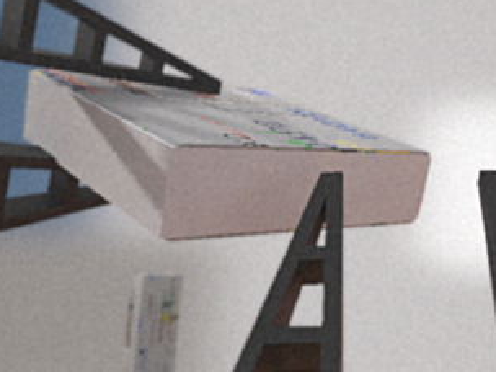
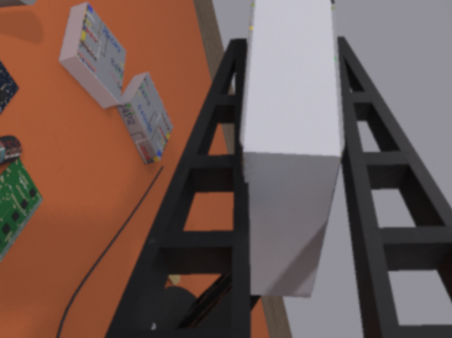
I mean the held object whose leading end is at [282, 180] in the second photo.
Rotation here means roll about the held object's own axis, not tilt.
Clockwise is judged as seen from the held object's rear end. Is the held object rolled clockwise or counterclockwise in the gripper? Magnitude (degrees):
4° clockwise
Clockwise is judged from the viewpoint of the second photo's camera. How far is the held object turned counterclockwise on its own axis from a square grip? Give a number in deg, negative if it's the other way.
-4
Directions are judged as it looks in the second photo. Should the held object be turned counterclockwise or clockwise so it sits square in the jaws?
counterclockwise
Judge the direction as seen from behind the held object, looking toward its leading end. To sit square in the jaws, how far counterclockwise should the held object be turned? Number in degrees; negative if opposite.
4
